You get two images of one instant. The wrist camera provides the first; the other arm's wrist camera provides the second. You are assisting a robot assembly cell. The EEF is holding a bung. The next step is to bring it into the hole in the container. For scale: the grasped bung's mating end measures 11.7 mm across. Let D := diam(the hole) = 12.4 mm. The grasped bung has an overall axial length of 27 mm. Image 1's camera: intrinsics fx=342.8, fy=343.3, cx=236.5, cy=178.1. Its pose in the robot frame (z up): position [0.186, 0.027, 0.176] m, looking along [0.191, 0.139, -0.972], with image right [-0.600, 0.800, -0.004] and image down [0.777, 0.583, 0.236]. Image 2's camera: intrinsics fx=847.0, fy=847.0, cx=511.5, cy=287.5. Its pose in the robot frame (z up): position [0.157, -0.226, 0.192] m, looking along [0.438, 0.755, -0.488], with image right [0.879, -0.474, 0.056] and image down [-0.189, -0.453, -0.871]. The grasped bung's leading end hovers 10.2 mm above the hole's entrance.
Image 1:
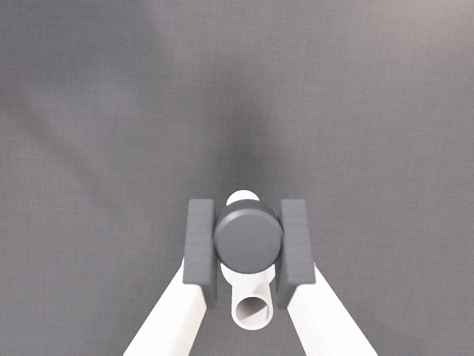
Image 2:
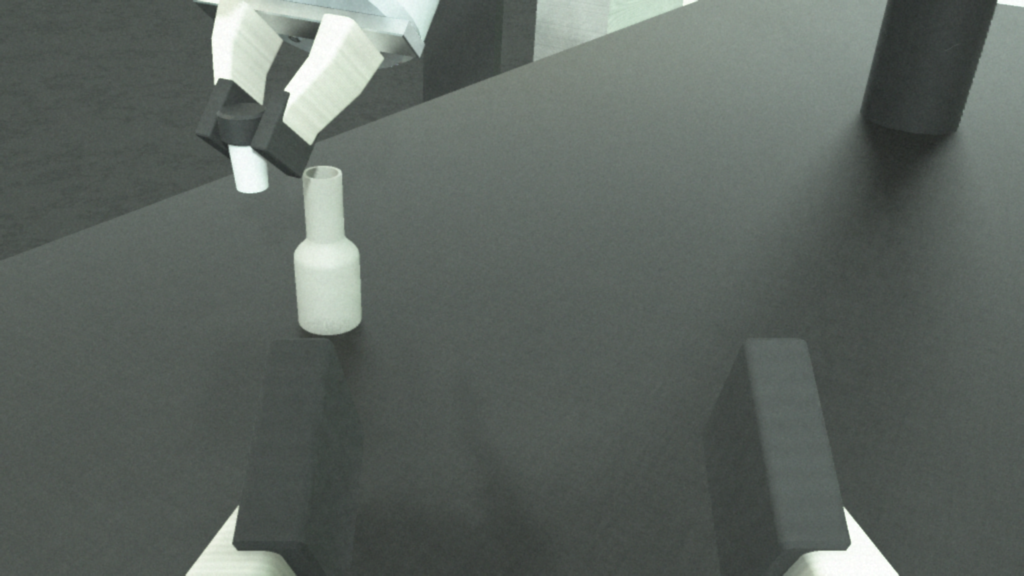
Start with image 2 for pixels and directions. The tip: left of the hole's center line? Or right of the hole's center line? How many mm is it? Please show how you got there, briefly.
Tip at (252, 187), hole at (322, 173)
Gap along the axis ≈ 10.2 mm
Pushed straight in, it lands at (255, 214)
Its miss has a component of 69.4 px left
Scale that way ≈ 2.82 px/mm
Offset = 69.4 / 2.82 = 24.6 mm
So: Left, 24.6 mm

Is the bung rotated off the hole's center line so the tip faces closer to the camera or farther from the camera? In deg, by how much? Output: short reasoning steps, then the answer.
Tip at (252, 187)
20 mm back along its center line: (245, 130)
If it were straight, that would be at (246, 130)
The difference has a component of 0.4 px farther from the camera
At about 1.01 px/mm, that's 0.4 / 1.01 = 0.4 mm
Its tail end leans asin(0.4 / 20) = 1° that way, so its tip points closer to the camera
So: Closer, 1°

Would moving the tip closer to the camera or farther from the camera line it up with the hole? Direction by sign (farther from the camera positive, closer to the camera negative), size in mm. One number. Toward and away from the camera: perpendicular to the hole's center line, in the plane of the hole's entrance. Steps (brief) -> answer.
Image 2: tip at (252, 187), hole at (322, 173)
Image 1: tip at (243, 206), hole at (252, 311)
Let g be the gap along the axis, d the offset away from image 2's camera, and s the offset to the right in image 2
s ≈ -24.6 mm
In image 2 it looks -4.1 mm out along the axis: 0.93 g + 0.37 d + 0.01 s = -4.1
In image 1 it looks -0.6 mm across the axis (right is positive): 0.58 d - 0.82 s = -0.6
Solving: g = 10.1 mm, d = -35.8 mm
So: 35.8

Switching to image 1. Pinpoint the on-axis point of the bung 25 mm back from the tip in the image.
(248, 240)

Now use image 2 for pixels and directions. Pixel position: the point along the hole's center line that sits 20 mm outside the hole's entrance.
(319, 123)

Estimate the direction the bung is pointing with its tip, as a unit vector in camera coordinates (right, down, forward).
[-0.03, 0.88, 0.48]

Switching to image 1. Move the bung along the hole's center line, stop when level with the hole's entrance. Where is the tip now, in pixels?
(243, 197)
